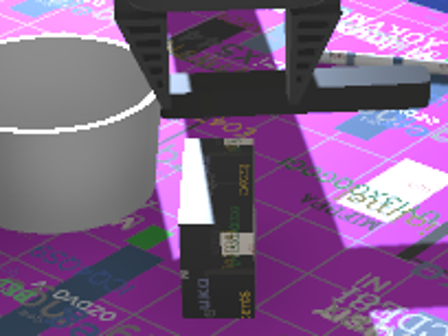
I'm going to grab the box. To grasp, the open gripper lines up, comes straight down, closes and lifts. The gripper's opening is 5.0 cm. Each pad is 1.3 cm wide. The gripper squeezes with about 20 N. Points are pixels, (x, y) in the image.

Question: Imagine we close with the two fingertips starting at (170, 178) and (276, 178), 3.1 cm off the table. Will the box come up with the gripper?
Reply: Yes
